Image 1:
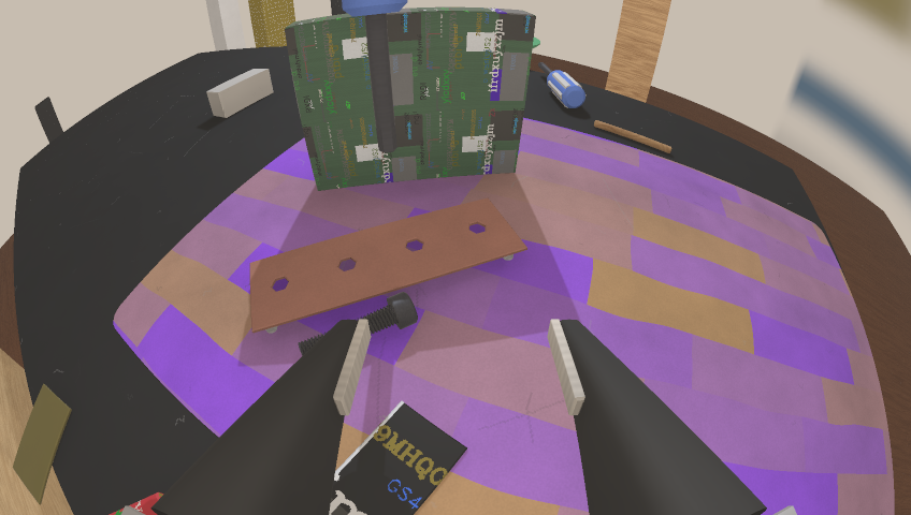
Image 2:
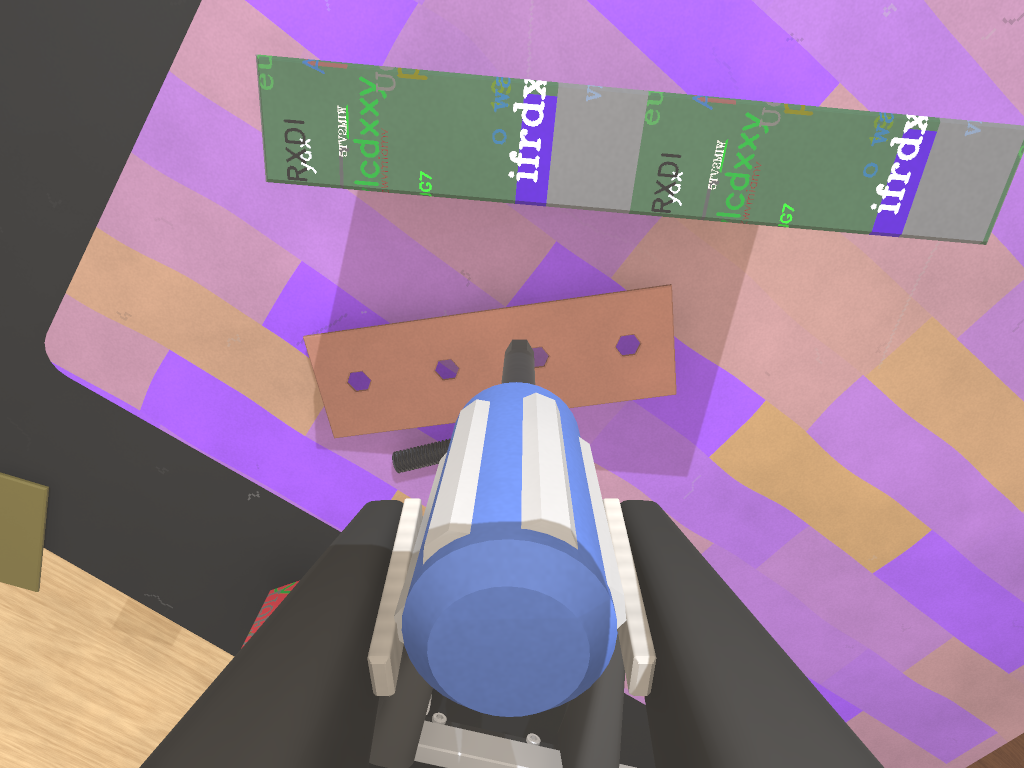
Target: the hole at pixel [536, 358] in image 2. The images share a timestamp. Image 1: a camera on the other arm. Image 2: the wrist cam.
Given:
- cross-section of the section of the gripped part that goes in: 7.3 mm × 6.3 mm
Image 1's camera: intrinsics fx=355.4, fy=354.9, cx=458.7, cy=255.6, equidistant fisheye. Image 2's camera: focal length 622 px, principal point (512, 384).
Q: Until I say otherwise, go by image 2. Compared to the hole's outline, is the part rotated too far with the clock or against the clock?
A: with

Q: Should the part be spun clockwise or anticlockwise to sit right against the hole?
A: anticlockwise

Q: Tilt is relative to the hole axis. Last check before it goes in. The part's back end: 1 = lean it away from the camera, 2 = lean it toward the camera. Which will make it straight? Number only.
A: 1

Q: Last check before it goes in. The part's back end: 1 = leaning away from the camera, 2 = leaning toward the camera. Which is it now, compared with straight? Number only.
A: 2

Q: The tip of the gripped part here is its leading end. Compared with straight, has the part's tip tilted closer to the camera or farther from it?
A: Farther from the camera.

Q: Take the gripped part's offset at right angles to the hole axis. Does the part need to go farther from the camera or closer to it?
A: Farther from the camera, by 17.2 mm.

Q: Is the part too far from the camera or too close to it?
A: Too close to the camera, by 17.2 mm.

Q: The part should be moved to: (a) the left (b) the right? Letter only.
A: b

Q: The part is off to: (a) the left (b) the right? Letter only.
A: a
